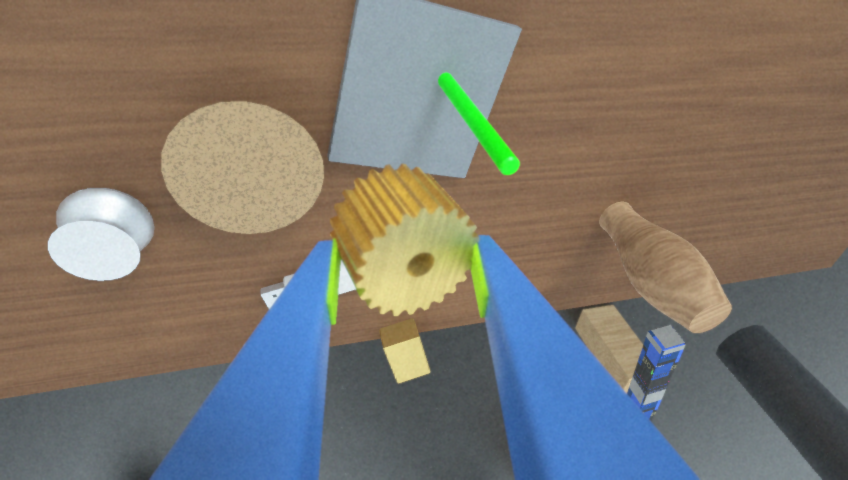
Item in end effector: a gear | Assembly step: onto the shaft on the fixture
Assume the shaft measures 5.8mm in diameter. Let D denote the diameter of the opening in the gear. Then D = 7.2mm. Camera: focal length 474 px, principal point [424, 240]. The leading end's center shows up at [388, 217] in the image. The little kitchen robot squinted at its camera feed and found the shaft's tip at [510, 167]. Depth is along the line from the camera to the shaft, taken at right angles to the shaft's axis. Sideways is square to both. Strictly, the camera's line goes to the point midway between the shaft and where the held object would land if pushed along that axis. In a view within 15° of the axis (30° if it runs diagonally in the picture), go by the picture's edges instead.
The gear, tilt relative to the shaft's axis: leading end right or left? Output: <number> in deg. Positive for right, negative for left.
-10.3

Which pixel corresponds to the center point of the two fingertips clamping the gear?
[404, 246]

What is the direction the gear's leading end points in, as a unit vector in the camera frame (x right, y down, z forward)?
[-0.42, -0.56, 0.71]

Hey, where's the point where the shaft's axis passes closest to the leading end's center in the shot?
[518, 178]

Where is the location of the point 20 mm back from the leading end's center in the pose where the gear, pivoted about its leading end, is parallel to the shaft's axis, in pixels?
[404, 268]

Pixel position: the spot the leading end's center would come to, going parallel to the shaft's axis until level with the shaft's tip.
[384, 205]
